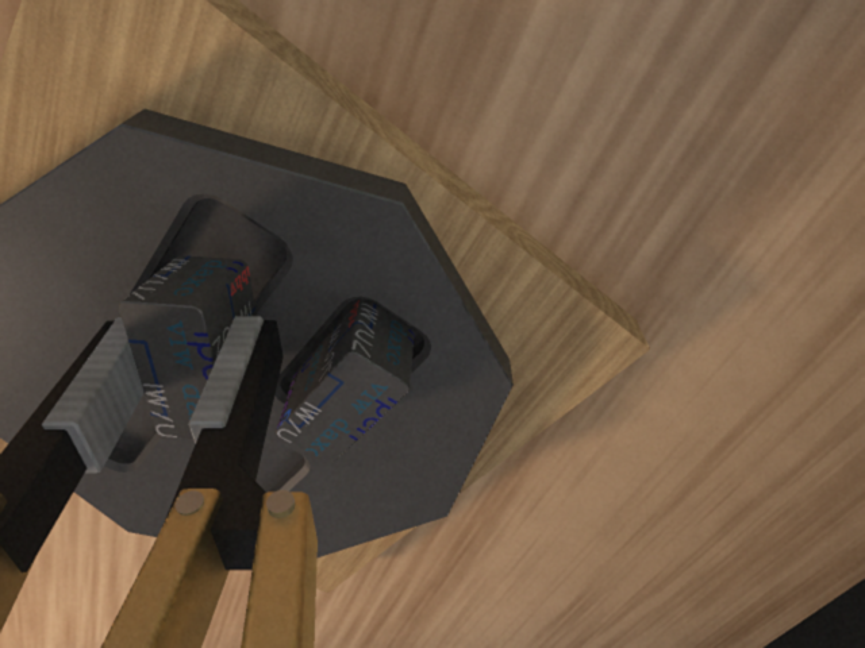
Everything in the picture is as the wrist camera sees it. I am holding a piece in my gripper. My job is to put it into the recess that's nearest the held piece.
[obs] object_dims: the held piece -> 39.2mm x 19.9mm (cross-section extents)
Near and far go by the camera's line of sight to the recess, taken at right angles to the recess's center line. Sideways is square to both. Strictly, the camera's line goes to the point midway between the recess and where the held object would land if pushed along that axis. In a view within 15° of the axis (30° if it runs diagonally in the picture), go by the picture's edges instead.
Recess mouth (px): [207, 284]
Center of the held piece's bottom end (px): [223, 322]
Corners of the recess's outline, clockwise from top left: [200, 193], [292, 253], [212, 359], [127, 312]
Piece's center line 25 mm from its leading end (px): [178, 375]
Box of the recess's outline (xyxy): [127, 193, 292, 359]
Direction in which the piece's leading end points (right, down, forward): [0.13, -0.51, 0.85]
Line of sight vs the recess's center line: 38°
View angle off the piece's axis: 40°
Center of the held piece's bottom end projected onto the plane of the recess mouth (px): [228, 314]
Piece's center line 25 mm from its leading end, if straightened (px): [191, 382]
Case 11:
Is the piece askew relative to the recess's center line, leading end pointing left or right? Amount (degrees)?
Right, 8°
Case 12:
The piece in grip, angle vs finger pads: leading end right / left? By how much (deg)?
Right, 8°
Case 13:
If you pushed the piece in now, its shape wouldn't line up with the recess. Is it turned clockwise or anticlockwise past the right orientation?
It's turned anticlockwise past it.
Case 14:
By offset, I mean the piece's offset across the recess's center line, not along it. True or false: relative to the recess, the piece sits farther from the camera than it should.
True
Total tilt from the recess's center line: 8°
